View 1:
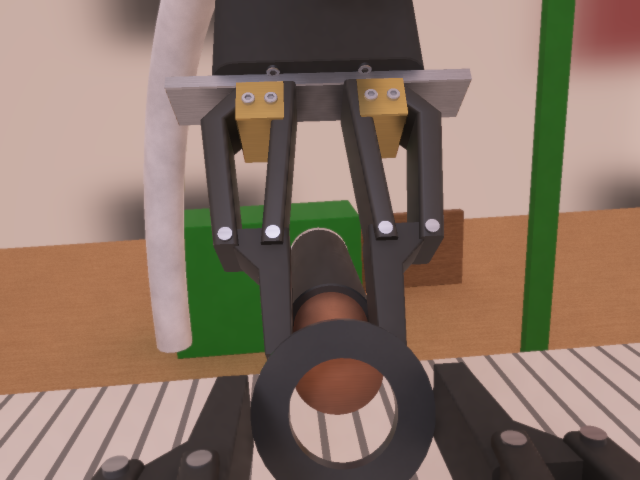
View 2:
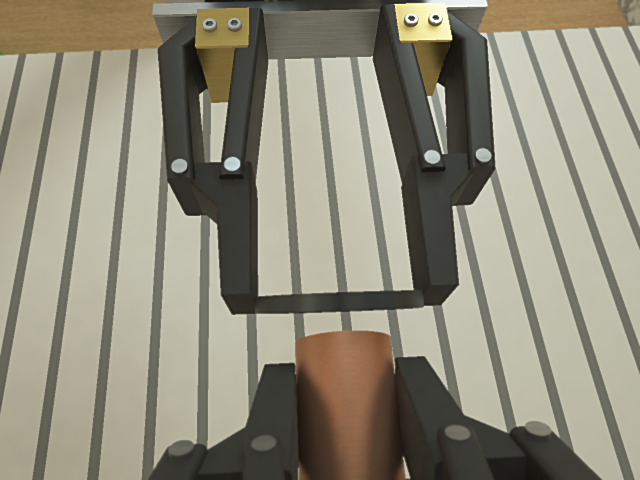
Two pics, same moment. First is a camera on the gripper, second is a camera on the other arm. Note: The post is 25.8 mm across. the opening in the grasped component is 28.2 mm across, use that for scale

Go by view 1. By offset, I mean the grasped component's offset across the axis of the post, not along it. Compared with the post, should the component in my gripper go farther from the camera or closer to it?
It should go closer to the camera.
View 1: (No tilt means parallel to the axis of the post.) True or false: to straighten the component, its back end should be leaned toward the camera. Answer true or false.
false
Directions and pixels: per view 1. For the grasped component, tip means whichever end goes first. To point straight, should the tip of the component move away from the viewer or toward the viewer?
toward
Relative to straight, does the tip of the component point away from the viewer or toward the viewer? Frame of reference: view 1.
away
